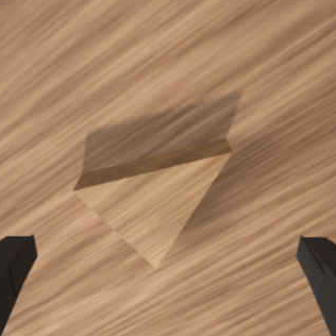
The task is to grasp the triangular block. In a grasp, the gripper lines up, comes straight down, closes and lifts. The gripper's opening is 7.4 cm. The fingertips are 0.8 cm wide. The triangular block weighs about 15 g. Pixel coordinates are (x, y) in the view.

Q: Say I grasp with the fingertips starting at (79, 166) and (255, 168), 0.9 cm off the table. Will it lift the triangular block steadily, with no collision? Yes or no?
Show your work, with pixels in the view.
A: Way in: clear.
The fingers overlap it by 0.6 cm from their tips.
Width at the pads: 4.5 cm
Once gripped, the pads press on it about 25° from head-on.
Weight: about 15 g
Center of mass: (153, 198), 1.7 cm horizontally from the middle of where it's gripped
The pads can hold that.
Answer: Yes
